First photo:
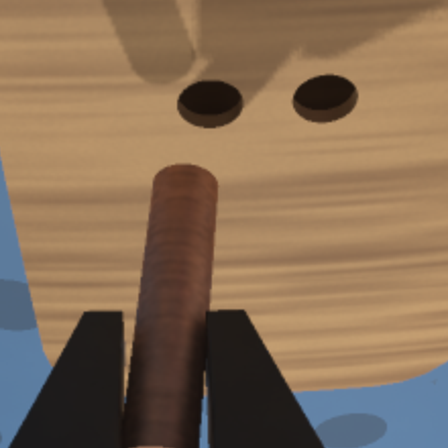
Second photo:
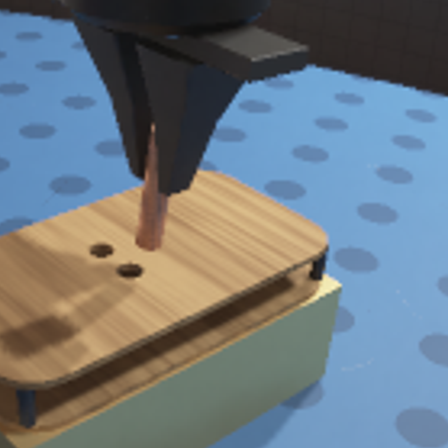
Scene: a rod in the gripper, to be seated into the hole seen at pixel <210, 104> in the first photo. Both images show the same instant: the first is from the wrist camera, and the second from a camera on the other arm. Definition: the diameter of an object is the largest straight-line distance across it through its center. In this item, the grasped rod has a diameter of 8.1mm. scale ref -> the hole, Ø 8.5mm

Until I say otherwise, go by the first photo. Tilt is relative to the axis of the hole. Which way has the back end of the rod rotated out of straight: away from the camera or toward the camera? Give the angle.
Away from the camera, 3°
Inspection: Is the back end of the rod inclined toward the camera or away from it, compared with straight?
The back end is inclined 3° away from the camera.
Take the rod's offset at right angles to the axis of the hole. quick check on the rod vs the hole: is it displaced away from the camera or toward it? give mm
away from the camera, 4.4 mm
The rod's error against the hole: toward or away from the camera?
Away
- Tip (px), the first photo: (185, 185)
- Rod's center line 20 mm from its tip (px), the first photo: (172, 318)
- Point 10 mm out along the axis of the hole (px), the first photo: (212, 159)
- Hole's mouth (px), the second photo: (130, 270)
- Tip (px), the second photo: (148, 243)
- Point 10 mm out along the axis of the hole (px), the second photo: (130, 243)
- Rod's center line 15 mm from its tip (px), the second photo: (155, 201)
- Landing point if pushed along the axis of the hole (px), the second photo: (147, 271)
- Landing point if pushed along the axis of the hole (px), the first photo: (185, 129)
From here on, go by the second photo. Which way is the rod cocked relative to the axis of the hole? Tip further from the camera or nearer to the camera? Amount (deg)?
2° further
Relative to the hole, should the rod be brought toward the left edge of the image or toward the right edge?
It should be brought toward the left edge.
